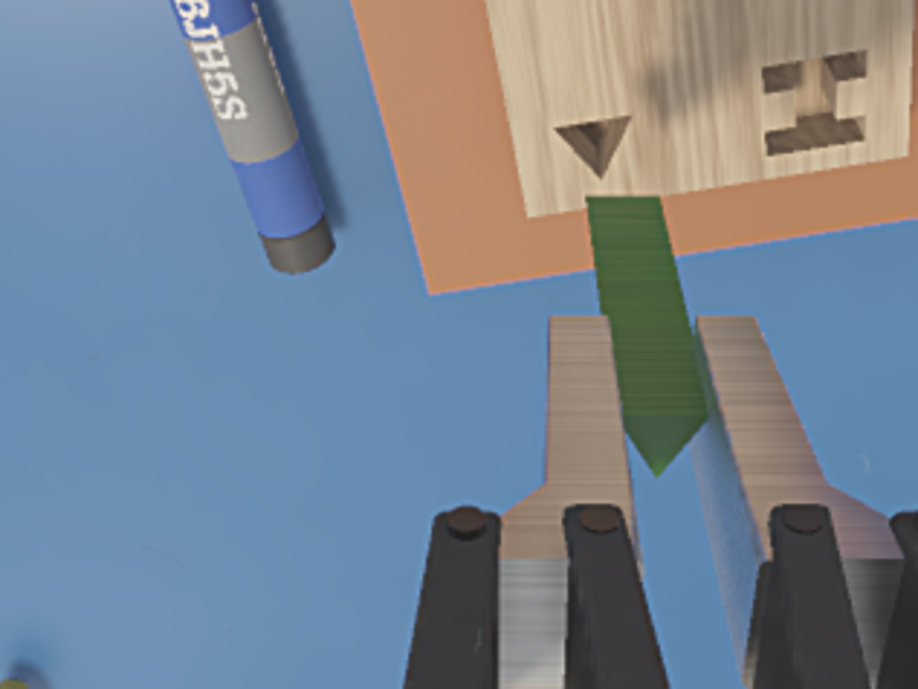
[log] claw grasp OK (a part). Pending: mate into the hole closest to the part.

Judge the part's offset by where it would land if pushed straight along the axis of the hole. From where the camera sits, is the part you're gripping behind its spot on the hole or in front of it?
In front
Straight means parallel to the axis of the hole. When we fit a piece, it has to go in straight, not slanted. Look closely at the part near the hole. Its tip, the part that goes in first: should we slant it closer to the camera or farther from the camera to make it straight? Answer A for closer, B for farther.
A
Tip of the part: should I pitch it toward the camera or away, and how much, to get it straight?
Toward, 4.6°
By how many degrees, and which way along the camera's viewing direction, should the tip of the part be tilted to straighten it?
4.6° toward the camera
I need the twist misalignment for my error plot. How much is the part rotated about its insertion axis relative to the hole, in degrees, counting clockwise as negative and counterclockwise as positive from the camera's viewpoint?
-10.2°
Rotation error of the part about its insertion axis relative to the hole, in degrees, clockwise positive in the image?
+10.2
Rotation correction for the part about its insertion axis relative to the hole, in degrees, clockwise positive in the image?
-10.2
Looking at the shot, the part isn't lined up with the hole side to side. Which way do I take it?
Left
